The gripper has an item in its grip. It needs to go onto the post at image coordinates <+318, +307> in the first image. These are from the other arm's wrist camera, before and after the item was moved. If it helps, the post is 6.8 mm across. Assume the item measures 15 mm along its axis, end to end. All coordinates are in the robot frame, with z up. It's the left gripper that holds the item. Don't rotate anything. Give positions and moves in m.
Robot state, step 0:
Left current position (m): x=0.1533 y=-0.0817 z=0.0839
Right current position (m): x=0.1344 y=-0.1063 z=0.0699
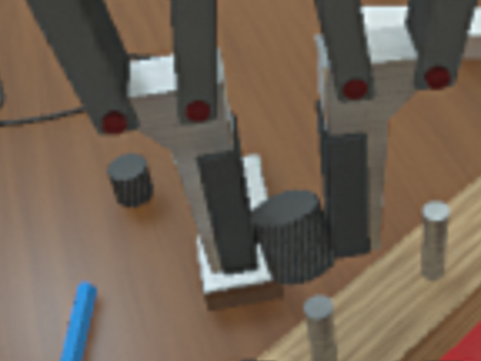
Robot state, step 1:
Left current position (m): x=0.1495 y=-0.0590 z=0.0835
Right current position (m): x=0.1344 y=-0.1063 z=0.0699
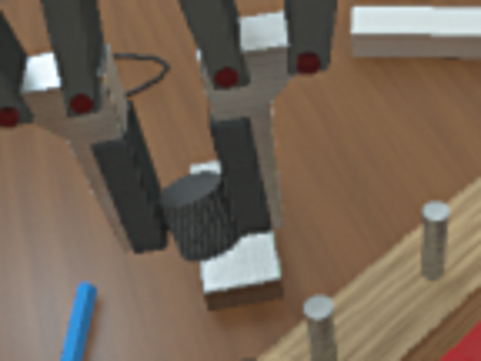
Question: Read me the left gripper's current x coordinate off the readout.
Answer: 0.1495
